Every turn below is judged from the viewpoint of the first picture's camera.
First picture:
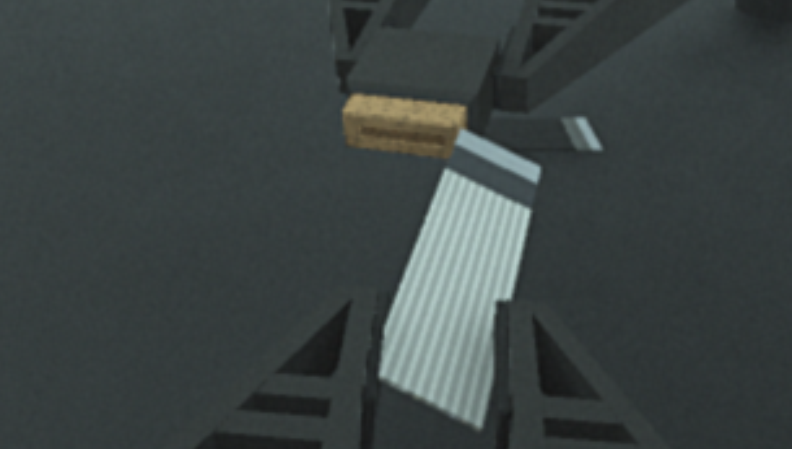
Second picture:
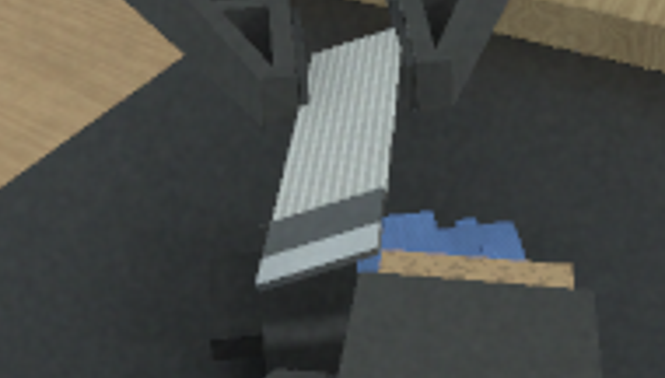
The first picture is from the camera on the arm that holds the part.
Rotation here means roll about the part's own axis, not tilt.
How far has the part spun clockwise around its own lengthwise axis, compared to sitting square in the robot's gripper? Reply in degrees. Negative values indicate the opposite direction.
19
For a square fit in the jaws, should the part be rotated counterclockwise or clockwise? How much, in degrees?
Counterclockwise, 19 degrees
